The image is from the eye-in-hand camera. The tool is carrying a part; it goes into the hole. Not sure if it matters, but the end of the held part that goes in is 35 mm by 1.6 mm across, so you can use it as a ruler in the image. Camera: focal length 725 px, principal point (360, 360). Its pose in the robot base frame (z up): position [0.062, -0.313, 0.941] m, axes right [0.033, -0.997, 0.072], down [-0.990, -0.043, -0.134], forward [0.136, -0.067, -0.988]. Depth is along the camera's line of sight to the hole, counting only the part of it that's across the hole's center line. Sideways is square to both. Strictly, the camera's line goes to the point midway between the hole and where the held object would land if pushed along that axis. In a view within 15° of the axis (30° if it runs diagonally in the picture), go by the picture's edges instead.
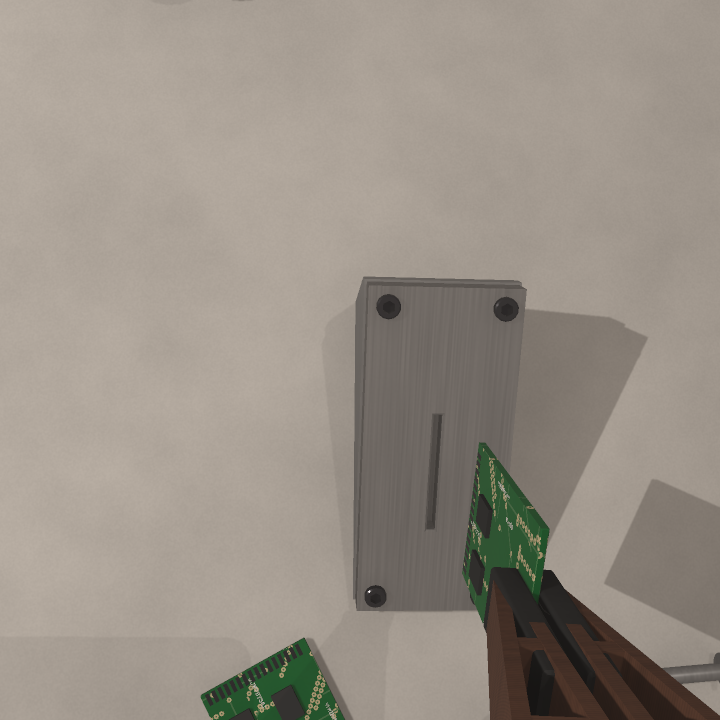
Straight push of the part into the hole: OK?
No. Tilt the part's tail end 3° away from the camera, pivoting on its leading end. Twist it 4° counterclockwise, as seen from its tail end. Move the part 5.8 mm left and 0.9 mm away from the camera. Then guide it straight in.
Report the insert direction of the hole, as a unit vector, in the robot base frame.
[0.38, 0.01, -0.92]
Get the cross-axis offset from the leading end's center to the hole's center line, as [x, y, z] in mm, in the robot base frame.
[-3.2, 4.8, -1.3]
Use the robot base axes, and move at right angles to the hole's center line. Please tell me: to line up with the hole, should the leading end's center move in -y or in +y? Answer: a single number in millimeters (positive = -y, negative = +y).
-4.8
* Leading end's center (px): (473, 508)
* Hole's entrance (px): (434, 474)
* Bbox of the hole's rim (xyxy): [426, 415, 442, 530]
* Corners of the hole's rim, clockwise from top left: (434, 415), (442, 415), (434, 530), (426, 530)
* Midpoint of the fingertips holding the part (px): (517, 598)
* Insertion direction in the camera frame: [-0.06, -0.26, 0.96]
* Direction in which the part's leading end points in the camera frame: [-0.06, -0.20, 0.98]
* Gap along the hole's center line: 28.8 mm
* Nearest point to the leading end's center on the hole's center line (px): (453, 520)
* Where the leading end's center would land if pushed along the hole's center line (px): (451, 463)
